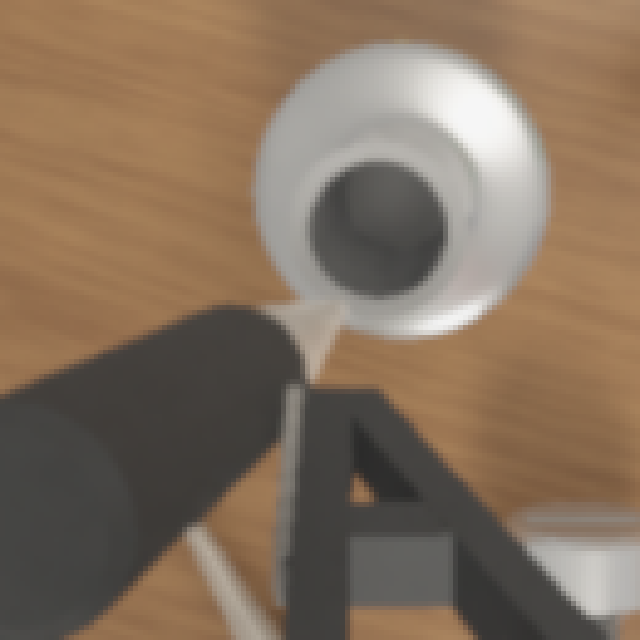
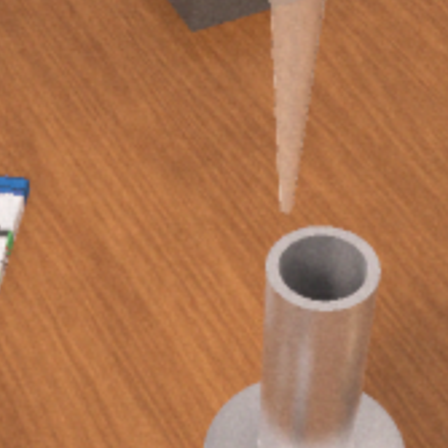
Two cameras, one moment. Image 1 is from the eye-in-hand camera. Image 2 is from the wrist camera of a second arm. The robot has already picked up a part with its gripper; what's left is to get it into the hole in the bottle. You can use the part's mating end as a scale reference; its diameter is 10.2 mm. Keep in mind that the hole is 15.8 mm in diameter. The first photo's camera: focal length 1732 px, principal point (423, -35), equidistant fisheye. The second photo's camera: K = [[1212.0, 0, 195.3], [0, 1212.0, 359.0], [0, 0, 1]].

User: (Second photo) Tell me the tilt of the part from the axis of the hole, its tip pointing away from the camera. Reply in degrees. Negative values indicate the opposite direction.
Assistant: -4

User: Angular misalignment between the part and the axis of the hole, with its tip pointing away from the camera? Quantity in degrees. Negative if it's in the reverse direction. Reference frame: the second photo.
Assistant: -4

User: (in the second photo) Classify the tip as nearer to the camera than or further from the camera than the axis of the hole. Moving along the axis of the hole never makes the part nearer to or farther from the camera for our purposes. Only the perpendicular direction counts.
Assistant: Nearer

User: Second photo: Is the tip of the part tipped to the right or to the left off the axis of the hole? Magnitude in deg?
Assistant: 0°

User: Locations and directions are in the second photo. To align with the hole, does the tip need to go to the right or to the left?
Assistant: Right

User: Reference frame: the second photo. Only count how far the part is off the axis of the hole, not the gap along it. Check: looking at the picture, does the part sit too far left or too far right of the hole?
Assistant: Too far left

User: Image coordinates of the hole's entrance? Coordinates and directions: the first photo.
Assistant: (378, 230)

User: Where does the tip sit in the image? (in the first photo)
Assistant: (336, 309)

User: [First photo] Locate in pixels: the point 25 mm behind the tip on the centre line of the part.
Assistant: (299, 335)

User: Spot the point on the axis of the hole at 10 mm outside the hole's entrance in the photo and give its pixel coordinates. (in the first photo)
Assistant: (372, 239)

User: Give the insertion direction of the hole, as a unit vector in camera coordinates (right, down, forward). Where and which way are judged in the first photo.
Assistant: [0.03, 0.06, 1.00]

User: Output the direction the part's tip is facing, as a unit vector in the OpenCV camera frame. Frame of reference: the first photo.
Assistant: [0.08, 0.11, 0.99]

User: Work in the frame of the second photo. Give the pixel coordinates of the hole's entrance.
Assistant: (323, 267)

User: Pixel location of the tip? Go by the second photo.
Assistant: (286, 209)

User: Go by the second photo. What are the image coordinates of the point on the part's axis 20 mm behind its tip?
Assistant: (291, 108)

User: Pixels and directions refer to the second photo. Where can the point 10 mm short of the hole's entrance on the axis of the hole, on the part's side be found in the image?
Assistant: (326, 227)

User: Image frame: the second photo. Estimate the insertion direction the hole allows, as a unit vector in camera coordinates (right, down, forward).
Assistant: [0.02, 0.62, 0.79]

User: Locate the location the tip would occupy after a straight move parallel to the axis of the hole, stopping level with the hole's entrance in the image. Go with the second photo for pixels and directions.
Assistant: (282, 276)

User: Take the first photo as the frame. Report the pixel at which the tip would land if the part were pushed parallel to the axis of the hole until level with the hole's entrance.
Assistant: (348, 289)

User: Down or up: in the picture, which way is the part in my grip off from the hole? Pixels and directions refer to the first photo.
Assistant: down

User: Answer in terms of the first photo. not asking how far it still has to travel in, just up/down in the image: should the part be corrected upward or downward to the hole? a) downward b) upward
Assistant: b
